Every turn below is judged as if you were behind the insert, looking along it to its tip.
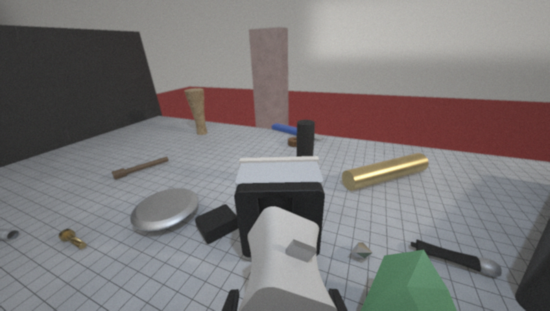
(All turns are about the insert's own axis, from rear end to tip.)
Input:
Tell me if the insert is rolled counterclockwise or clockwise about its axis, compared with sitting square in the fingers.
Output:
clockwise

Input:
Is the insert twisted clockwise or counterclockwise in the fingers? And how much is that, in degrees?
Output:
clockwise, 29 degrees
